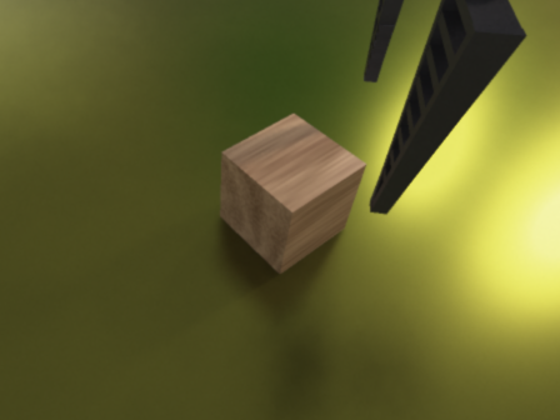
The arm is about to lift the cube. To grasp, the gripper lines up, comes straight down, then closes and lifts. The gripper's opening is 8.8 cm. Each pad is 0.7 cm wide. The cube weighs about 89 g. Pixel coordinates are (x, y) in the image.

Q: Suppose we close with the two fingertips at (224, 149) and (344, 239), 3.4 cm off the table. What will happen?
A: It's held firmly, and lifts cleanly.
